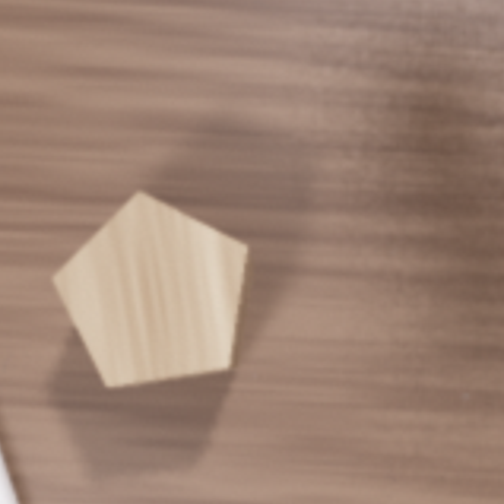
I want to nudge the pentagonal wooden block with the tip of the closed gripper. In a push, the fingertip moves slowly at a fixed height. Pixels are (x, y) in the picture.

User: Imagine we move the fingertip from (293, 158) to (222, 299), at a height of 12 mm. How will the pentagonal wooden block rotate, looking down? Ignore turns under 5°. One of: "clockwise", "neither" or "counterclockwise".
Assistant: clockwise
